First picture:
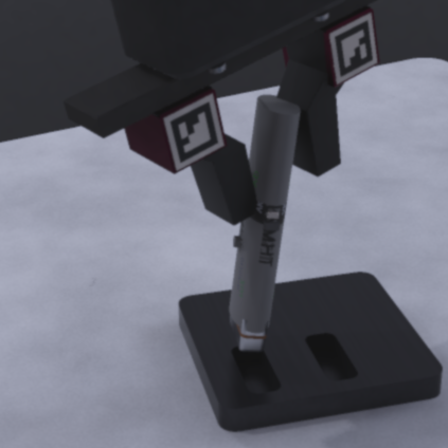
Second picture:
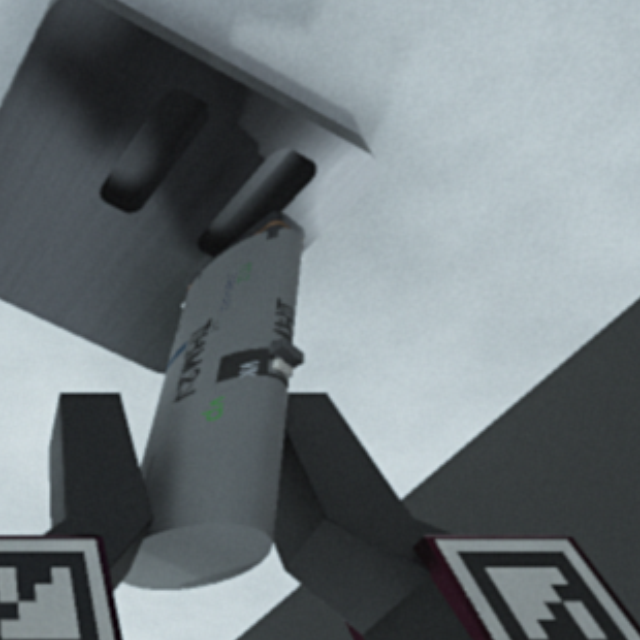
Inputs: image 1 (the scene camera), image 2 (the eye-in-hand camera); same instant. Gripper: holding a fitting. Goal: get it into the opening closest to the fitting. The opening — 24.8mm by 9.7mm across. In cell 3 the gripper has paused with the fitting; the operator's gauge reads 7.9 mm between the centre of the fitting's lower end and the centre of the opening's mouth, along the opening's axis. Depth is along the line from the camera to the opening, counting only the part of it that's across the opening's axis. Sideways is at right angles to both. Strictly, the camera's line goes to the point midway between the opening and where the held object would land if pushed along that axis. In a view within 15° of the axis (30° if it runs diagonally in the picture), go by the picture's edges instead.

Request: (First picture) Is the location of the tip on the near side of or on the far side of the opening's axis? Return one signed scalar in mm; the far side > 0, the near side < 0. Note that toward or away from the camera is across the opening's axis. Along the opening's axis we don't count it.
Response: +5.0
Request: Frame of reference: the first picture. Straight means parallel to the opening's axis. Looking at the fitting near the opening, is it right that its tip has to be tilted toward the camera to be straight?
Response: No
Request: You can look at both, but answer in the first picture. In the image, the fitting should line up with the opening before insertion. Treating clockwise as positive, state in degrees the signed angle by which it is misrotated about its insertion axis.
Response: +7°
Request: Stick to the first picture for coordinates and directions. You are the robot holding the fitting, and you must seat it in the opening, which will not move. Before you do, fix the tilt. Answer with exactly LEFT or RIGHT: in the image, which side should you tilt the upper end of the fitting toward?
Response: LEFT
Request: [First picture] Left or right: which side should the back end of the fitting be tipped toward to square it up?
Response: Left
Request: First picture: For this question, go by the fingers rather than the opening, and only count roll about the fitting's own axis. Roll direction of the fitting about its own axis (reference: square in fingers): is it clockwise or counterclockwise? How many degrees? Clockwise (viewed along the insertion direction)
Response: clockwise, 28 degrees
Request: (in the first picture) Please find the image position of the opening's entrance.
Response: (255, 367)
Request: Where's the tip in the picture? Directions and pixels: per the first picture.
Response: (246, 336)
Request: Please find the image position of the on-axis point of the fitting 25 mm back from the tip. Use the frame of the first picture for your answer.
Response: (257, 256)
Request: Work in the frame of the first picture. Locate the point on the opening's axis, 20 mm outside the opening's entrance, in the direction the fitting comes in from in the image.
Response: (255, 309)
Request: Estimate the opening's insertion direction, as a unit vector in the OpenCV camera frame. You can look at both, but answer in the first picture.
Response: [0.01, 0.89, 0.45]
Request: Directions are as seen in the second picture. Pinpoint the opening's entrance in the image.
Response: (253, 209)
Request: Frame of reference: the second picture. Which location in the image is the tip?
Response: (244, 255)
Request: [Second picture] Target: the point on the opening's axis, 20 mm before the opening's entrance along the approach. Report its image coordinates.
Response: (268, 267)
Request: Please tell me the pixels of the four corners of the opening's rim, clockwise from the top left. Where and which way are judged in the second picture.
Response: (280, 143), (324, 167), (230, 266), (191, 246)
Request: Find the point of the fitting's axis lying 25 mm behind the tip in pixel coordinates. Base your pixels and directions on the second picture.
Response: (227, 338)
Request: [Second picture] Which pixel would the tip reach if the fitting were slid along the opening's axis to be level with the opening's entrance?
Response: (239, 233)
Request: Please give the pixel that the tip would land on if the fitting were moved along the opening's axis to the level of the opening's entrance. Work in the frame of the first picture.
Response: (246, 358)
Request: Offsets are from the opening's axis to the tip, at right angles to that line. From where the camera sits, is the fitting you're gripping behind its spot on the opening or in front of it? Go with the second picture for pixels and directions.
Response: Behind
